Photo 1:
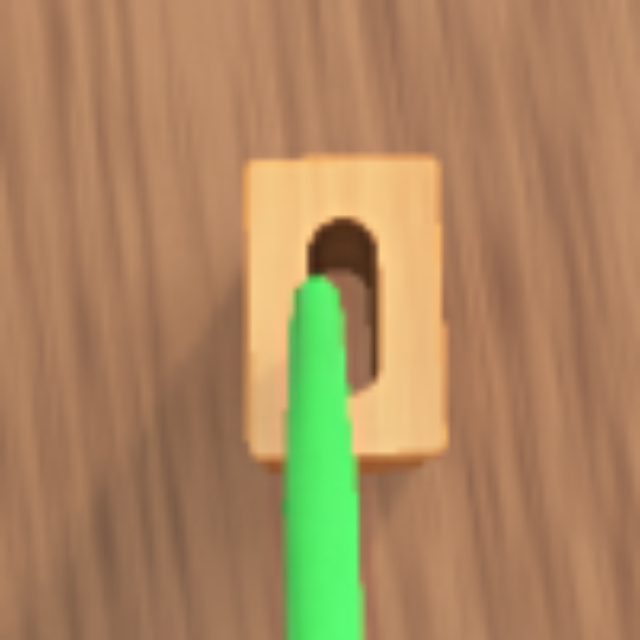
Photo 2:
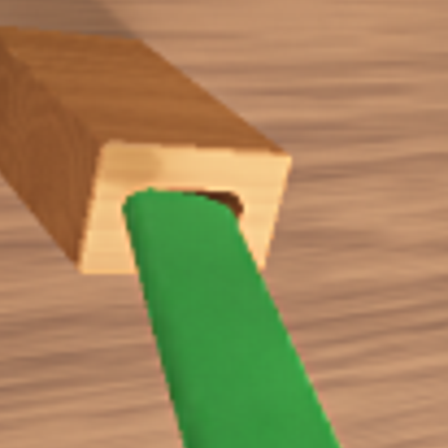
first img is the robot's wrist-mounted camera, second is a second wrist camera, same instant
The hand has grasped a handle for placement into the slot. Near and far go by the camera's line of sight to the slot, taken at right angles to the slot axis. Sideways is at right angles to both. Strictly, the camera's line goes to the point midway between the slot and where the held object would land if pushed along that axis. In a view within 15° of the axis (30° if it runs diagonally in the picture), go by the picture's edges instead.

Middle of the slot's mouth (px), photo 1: (344, 306)
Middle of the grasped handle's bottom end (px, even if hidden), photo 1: (315, 346)
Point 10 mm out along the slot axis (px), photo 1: (345, 292)
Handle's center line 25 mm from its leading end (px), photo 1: (317, 424)
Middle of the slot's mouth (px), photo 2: (187, 213)
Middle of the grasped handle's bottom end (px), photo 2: (174, 201)
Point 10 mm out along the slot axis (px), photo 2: (225, 249)
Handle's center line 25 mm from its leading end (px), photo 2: (207, 296)
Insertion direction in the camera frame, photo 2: [-0.54, -0.34, 0.77]
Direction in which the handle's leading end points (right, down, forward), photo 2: [-0.26, -0.30, 0.92]
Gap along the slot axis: 2.4 mm
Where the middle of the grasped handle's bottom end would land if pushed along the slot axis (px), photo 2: (165, 192)
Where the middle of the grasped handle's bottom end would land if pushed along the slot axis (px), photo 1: (315, 348)

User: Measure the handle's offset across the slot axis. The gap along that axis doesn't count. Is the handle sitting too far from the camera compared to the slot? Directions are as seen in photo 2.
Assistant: No

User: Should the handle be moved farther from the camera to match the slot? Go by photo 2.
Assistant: Yes

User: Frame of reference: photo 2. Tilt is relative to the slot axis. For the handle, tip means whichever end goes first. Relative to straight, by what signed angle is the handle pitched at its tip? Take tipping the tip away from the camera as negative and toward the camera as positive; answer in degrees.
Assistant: -14.6°

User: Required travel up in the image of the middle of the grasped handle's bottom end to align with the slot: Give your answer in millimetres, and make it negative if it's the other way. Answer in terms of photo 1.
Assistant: +3.6
